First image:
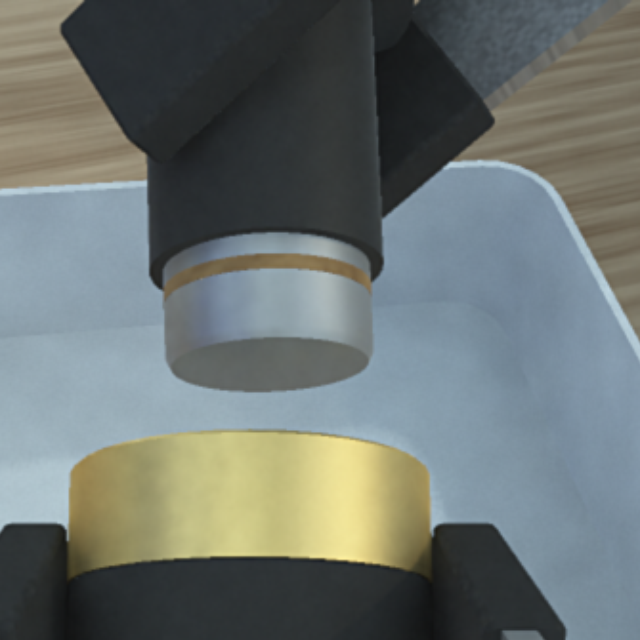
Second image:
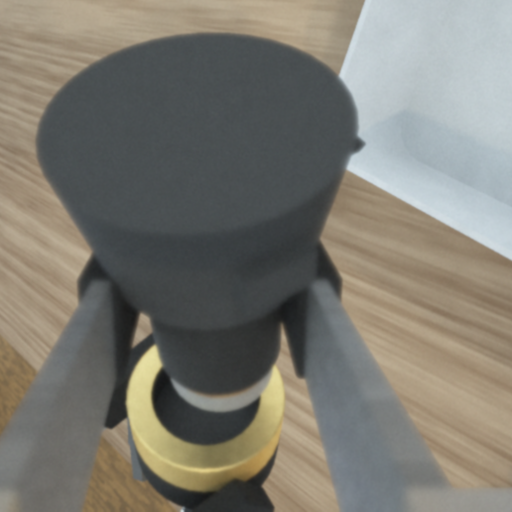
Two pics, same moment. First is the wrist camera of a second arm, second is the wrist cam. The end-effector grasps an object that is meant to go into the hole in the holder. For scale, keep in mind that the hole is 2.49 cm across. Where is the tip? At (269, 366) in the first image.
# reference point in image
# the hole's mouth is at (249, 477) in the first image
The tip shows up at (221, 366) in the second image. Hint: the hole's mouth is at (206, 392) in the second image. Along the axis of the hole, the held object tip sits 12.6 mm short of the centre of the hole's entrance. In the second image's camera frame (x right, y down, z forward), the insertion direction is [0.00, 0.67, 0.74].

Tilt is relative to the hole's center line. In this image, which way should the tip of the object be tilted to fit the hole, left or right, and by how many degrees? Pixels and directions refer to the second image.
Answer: Left, 4 degrees
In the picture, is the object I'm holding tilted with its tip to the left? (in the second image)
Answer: No
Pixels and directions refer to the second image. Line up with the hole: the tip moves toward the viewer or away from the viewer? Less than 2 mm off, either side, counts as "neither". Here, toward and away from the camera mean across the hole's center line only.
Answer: neither
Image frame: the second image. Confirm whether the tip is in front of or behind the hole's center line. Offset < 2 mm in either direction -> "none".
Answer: none
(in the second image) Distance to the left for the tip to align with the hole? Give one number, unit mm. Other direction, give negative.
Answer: 3.3
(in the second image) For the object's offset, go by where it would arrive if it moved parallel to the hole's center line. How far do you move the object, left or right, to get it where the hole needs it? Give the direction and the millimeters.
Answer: 3.3 mm left
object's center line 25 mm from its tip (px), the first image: (261, 140)
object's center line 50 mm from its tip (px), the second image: (203, 197)
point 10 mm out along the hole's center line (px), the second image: (205, 370)
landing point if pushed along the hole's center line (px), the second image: (220, 395)
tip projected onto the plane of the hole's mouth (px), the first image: (270, 483)
